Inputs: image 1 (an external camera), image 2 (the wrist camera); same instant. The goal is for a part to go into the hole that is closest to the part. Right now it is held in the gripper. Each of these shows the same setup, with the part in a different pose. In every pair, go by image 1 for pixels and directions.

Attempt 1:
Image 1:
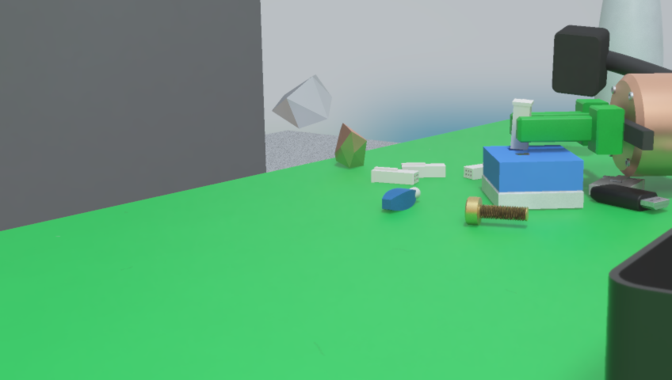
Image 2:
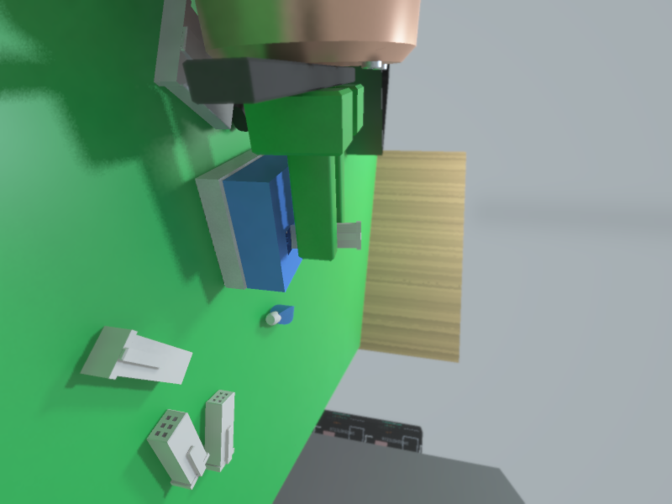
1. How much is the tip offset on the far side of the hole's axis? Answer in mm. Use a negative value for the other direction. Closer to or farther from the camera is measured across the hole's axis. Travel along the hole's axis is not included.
-1
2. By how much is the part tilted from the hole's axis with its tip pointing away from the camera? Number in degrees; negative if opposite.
+6
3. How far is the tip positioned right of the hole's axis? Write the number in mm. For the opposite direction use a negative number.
+2
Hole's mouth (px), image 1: (516, 149)

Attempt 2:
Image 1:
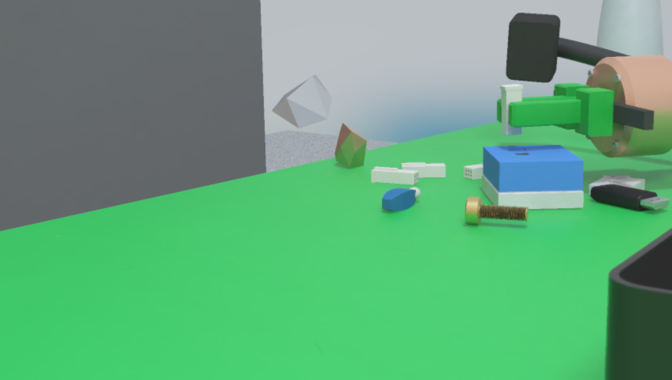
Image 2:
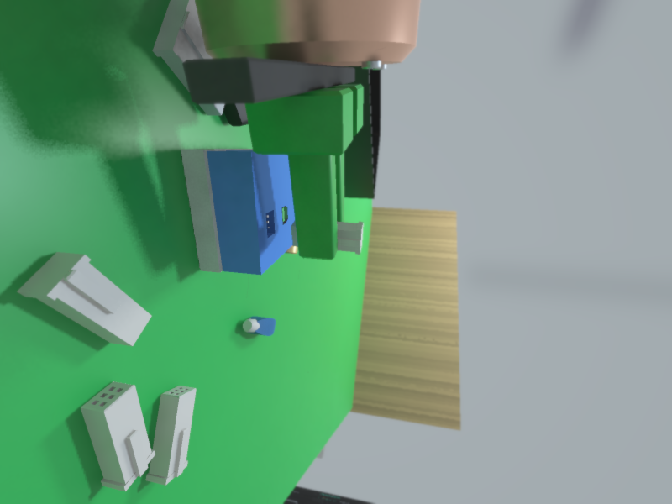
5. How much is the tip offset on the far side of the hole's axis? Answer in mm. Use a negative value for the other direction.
-3
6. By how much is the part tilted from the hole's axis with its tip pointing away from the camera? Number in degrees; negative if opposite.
+2
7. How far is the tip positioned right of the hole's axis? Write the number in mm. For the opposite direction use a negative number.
-3
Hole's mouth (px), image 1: (516, 149)

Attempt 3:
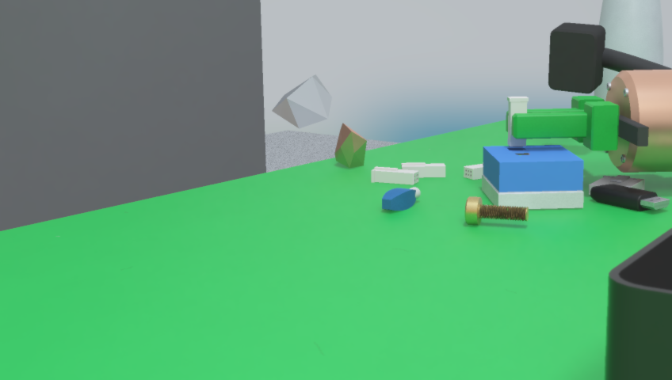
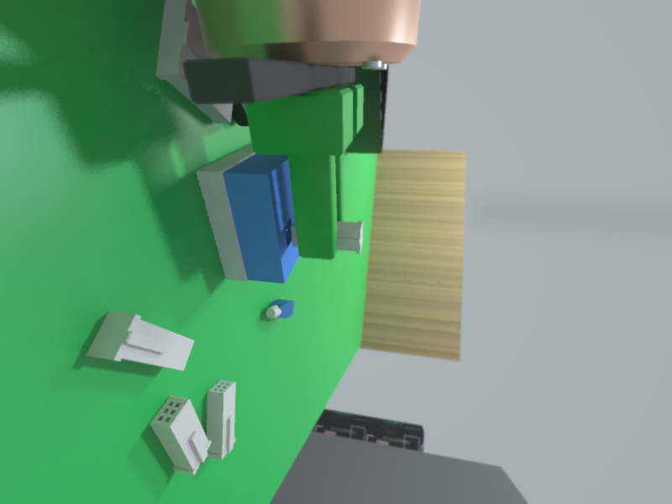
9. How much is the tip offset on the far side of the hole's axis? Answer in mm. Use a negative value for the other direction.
0
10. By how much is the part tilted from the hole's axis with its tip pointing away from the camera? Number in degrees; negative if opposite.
0
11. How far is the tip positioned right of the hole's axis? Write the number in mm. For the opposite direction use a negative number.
0
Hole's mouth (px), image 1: (516, 149)
